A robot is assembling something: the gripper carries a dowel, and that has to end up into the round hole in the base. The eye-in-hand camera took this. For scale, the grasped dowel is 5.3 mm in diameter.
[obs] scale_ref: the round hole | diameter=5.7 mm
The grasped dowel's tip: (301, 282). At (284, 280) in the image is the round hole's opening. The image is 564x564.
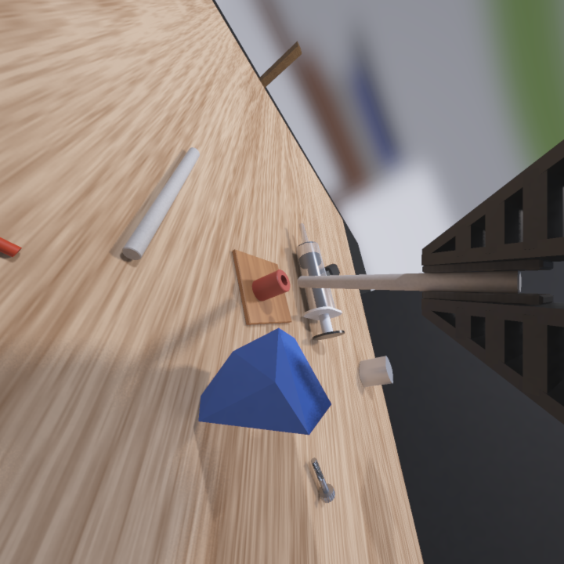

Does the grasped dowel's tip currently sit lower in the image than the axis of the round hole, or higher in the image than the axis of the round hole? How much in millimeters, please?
lower, 3.9 mm
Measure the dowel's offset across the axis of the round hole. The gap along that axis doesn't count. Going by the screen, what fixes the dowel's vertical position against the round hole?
Bring it higher
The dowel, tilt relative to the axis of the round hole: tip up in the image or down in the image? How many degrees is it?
up, 15°
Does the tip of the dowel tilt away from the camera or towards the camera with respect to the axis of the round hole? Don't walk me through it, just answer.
away
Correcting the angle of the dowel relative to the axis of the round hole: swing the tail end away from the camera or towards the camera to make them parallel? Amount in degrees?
away, 25°
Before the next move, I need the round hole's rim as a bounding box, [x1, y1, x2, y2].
[280, 274, 287, 285]
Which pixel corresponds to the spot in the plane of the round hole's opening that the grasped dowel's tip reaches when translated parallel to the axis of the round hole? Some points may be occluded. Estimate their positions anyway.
(286, 288)
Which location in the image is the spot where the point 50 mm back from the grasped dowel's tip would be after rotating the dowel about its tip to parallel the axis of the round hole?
(417, 235)
